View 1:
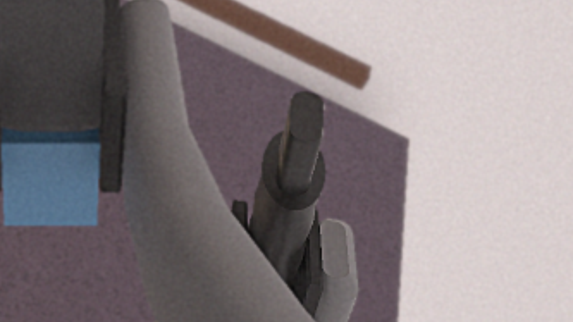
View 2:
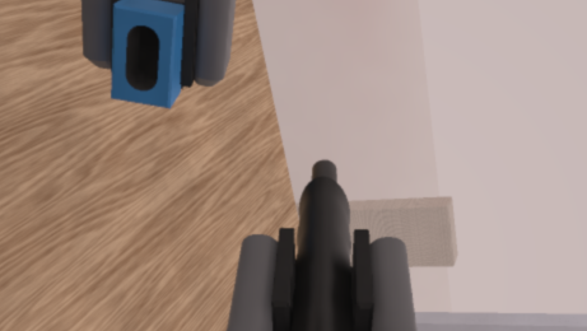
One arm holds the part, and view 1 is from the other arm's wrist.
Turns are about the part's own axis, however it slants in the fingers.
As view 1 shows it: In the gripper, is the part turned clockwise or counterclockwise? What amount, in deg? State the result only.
clockwise, 4.5°
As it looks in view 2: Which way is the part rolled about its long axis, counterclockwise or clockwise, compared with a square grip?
counterclockwise
